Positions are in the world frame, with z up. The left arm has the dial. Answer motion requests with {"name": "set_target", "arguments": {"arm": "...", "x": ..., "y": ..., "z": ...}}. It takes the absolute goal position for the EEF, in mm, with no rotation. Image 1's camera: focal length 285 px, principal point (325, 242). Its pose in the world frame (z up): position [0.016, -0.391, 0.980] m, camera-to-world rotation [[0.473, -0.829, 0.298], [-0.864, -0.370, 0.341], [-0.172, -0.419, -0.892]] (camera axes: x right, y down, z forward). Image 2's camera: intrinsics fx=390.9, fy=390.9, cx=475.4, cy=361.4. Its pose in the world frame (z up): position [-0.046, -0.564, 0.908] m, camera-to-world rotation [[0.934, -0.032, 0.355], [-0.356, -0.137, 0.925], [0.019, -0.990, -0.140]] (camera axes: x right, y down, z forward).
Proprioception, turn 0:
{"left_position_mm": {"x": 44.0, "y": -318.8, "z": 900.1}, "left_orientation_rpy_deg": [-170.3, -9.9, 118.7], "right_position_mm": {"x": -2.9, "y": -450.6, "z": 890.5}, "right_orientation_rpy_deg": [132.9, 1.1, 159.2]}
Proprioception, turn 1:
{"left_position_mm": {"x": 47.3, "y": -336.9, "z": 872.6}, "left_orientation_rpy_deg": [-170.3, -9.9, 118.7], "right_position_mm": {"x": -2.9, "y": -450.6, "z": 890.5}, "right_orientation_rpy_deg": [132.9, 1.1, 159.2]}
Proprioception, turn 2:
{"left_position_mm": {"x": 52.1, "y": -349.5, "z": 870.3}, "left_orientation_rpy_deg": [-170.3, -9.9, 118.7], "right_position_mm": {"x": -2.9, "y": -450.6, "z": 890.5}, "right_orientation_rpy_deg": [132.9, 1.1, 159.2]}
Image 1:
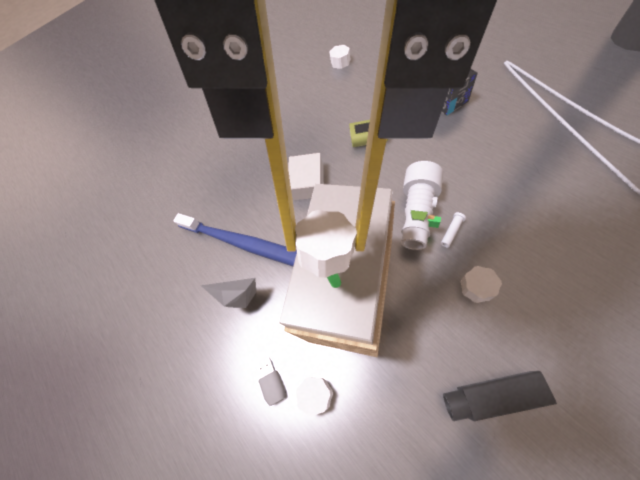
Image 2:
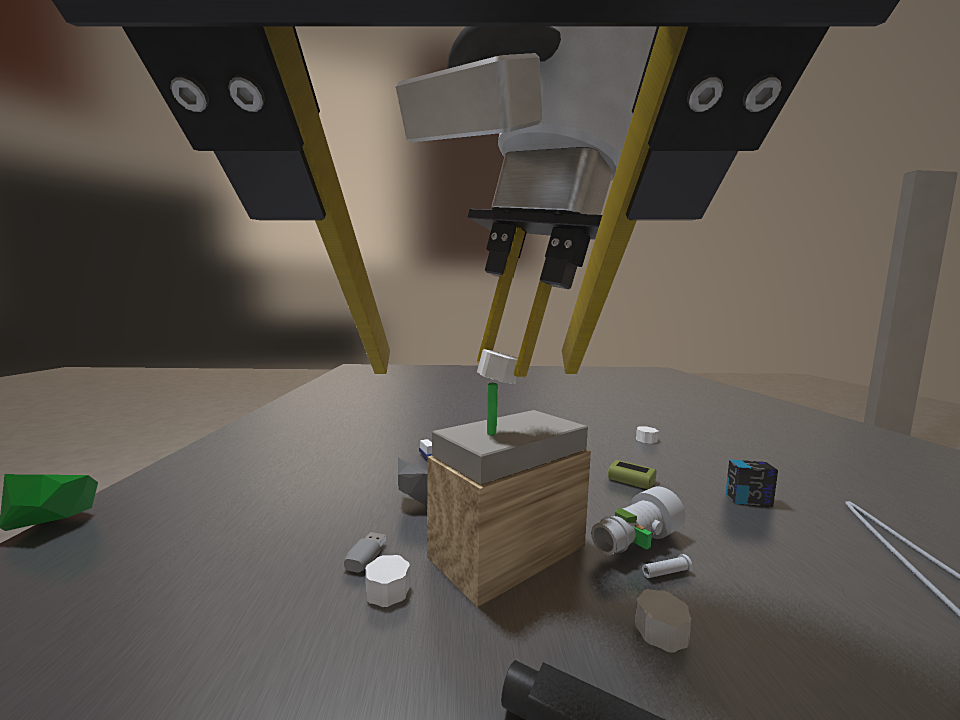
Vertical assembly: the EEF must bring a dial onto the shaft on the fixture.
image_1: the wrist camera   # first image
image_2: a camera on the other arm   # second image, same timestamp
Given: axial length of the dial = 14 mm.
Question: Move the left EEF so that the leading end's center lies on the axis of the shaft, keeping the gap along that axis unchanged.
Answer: {"name": "set_target", "arguments": {"arm": "left", "x": 49.0, "y": -350.9, "z": 870.3}}

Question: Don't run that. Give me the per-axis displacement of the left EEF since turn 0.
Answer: {"x": 8.1, "y": -30.7, "z": -29.8}
